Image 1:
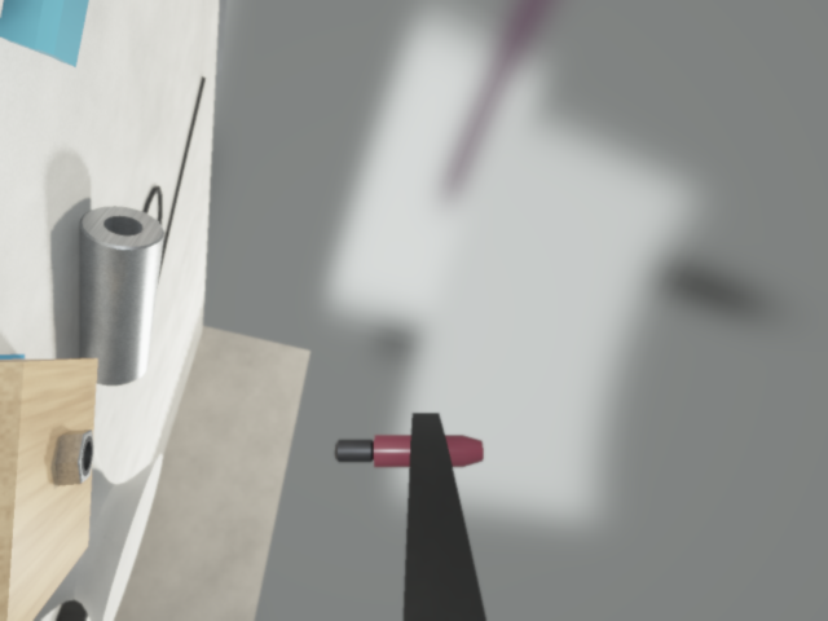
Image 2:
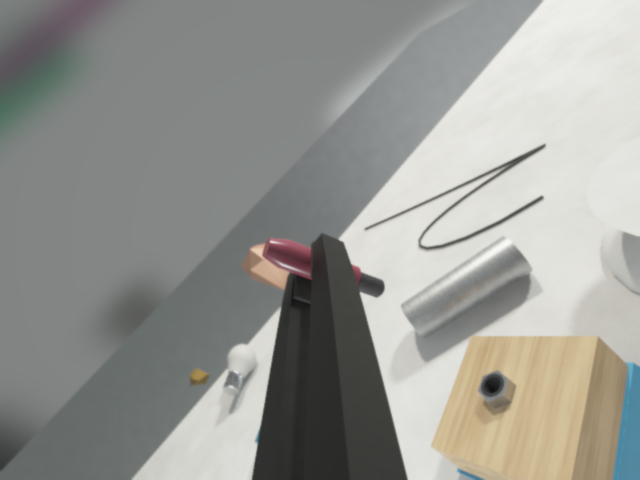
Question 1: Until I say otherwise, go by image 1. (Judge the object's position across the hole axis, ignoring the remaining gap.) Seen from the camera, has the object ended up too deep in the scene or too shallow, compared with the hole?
Too shallow
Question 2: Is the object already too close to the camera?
Yes
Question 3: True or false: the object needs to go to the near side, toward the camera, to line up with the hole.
False
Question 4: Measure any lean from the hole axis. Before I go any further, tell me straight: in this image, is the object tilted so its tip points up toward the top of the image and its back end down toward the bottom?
Yes
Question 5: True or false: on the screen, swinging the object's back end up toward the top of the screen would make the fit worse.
False
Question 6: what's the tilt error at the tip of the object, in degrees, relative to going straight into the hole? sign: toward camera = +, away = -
-19.8°
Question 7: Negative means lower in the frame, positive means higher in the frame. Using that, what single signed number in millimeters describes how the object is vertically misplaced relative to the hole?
-4 mm
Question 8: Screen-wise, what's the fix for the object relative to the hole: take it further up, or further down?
Take it further up on the screen.
